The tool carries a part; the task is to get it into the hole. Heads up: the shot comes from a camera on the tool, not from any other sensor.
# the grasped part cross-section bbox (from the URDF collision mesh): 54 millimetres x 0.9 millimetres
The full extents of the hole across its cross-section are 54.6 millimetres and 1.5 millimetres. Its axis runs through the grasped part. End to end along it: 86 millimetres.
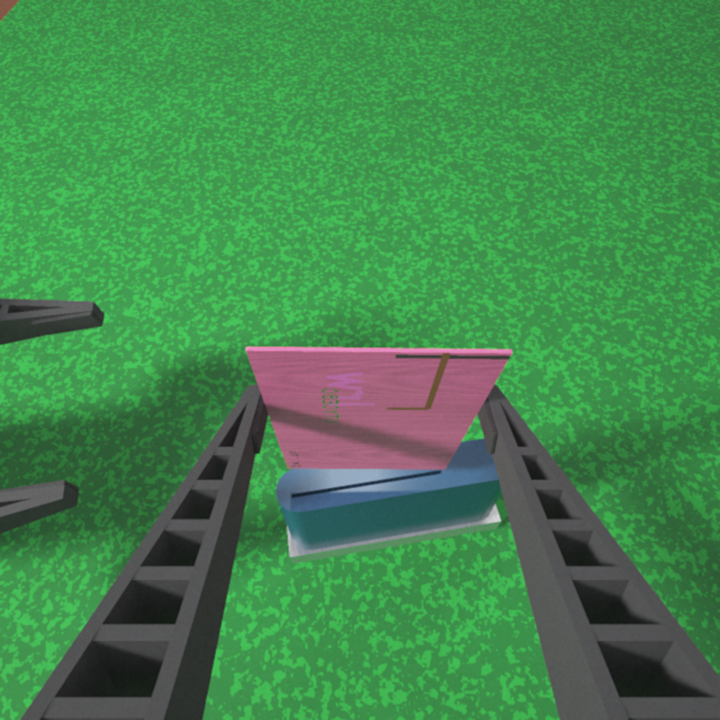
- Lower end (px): [366, 467]
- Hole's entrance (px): [367, 483]
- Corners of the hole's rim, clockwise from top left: [293, 493], [438, 470], [439, 474], [294, 497]
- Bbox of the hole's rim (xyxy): [293, 470, 439, 497]
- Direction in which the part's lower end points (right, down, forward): [-0.02, 0.46, 0.89]
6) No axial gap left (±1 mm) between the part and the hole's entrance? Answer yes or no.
No
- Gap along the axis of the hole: 10.6 mm
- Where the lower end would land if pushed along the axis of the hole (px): [366, 479]
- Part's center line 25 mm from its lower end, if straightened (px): [366, 434]
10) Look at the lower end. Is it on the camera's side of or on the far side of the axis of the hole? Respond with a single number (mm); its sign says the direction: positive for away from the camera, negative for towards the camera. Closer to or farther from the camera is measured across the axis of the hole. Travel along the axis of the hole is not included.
+1.4
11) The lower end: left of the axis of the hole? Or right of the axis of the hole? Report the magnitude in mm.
0.4 mm left
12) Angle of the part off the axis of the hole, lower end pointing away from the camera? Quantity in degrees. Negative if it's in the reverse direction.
+8
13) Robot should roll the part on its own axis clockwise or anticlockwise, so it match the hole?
anticlockwise
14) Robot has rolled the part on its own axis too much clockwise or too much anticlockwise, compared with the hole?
clockwise
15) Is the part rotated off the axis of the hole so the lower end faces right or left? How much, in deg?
2° left
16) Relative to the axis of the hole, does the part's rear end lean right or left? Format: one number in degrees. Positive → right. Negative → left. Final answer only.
+2
